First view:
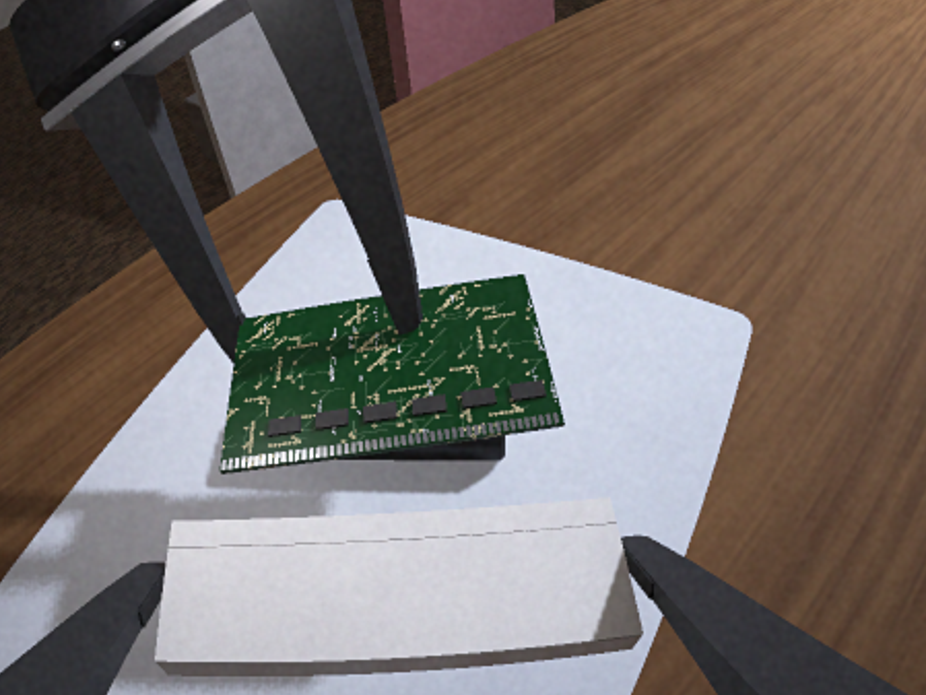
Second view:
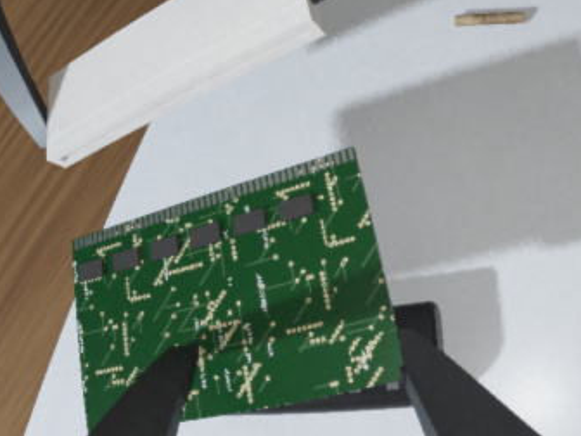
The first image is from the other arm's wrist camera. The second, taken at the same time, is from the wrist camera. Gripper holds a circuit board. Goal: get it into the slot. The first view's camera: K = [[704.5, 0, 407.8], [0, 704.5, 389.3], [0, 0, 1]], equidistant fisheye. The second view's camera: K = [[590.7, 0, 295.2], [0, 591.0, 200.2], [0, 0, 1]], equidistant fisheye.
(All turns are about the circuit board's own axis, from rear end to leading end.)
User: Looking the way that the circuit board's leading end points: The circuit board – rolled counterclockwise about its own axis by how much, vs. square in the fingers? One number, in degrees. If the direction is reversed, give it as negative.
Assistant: 20
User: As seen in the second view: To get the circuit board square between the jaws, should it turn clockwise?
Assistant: yes
